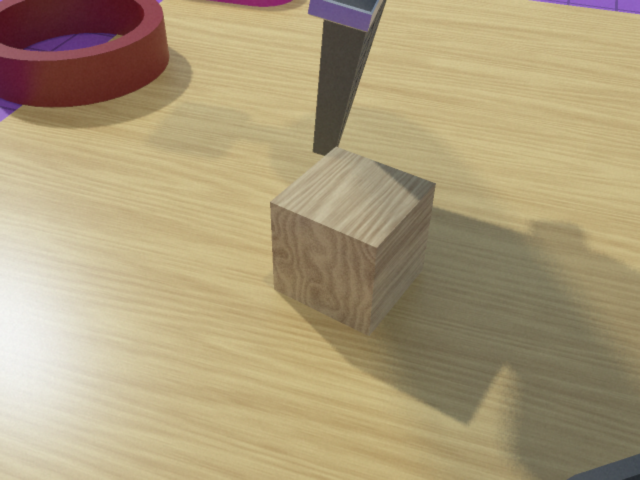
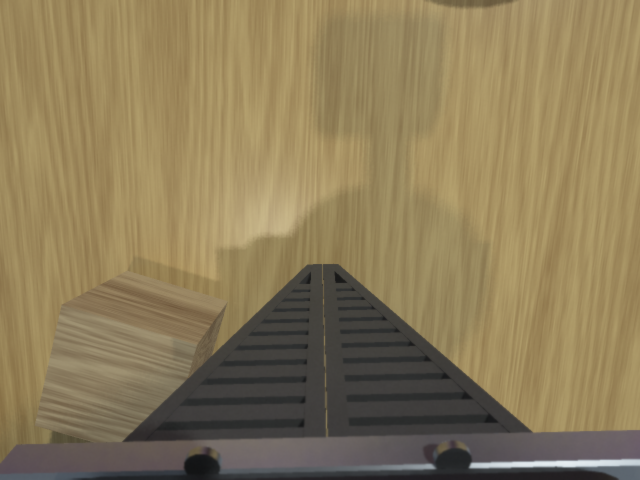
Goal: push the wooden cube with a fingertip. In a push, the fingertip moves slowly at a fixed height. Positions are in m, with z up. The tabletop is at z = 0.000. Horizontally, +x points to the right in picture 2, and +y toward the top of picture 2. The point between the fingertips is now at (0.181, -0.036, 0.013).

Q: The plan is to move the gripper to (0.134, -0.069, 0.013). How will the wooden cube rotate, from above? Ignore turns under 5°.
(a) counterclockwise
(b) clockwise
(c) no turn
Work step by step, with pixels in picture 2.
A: The push goes from (322, 276) to (184, 370).
In picture 2, it goes mostly left.
The center of mass is at (143, 355). Projected to the push's height, it's at (150, 347).
The push's line passes below the center of mass.
Pushing left, below the center of mass, turns it clockwise.
Answer: b
